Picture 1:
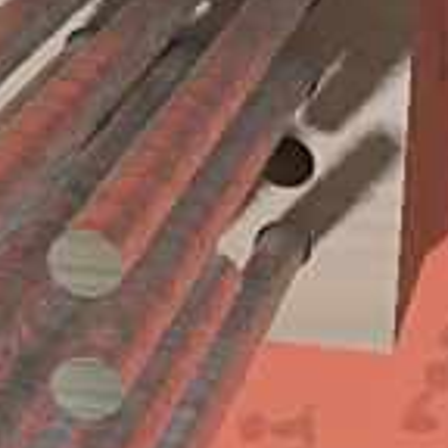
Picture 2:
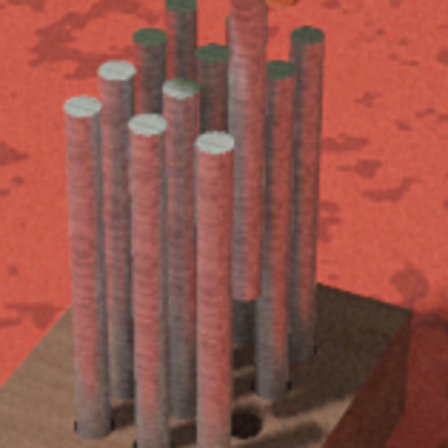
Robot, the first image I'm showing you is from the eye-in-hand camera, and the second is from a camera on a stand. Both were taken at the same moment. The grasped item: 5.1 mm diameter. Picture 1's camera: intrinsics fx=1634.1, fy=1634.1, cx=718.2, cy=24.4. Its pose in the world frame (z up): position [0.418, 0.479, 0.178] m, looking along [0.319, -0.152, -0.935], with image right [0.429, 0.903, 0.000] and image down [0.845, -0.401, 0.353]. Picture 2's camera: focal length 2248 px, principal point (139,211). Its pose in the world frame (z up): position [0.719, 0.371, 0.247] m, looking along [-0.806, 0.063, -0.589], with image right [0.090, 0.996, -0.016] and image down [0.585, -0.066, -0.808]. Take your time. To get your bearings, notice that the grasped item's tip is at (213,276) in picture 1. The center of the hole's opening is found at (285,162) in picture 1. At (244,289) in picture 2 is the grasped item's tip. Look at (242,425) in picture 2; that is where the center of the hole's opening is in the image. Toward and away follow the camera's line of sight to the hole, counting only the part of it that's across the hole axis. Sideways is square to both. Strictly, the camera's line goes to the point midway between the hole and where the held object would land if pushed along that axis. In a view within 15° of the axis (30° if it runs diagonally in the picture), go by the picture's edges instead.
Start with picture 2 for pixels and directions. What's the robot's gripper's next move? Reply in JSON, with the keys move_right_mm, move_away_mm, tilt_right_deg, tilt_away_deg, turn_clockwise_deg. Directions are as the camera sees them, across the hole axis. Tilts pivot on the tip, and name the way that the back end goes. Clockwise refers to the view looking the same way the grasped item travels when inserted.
{"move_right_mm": 0.0, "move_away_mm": -0.7, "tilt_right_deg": 0, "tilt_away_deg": 0, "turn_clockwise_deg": 0}
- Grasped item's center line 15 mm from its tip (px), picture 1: (161,367)
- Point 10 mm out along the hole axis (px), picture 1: (261,205)
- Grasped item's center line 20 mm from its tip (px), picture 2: (246,176)
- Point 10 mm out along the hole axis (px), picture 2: (243,374)
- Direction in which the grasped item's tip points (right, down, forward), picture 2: [0.02, 0.81, 0.59]
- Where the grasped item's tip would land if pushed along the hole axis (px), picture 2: (242,422)
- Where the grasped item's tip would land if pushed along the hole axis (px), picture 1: (283,156)
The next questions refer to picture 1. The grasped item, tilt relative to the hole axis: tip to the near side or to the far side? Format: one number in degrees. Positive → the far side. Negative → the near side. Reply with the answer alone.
0
